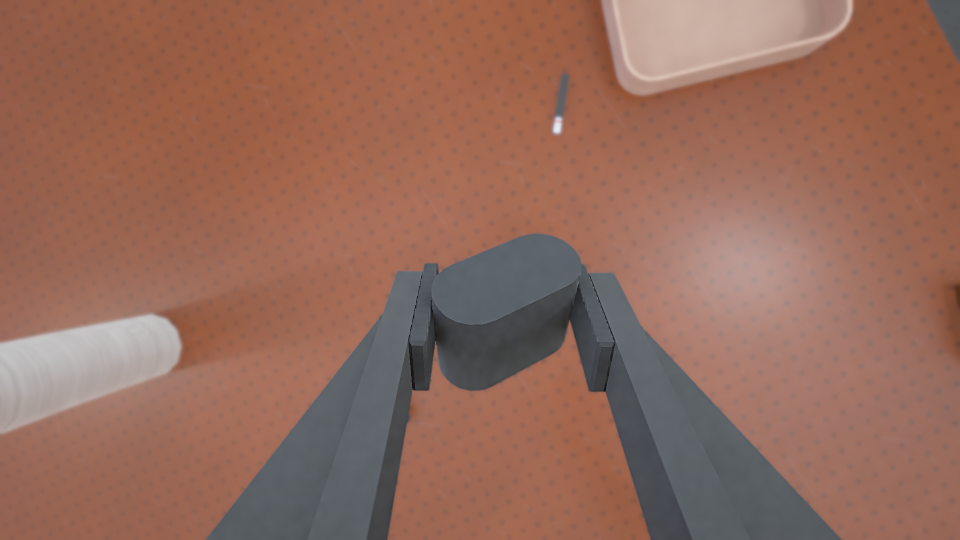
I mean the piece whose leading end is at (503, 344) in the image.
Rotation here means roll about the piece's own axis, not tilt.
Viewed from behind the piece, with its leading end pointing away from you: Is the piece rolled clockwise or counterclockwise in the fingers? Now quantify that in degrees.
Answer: counterclockwise, 31 degrees
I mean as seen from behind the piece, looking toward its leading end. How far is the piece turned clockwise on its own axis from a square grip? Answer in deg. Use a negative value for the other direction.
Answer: -31
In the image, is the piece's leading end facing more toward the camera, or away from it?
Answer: away
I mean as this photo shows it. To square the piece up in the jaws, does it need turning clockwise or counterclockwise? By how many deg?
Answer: clockwise, 31 degrees
